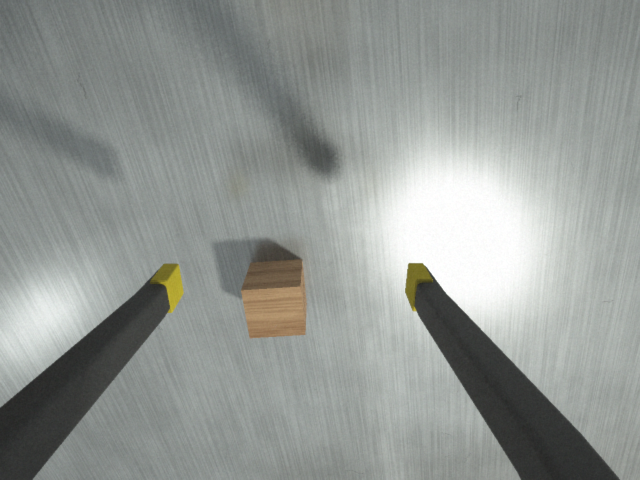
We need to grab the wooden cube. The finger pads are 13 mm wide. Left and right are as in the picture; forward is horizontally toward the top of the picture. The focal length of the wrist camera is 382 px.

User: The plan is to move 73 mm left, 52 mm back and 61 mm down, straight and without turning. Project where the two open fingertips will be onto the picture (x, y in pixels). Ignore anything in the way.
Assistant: (111, 301) and (266, 300)

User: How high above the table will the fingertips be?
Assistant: 6 mm

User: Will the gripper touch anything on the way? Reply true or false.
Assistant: true
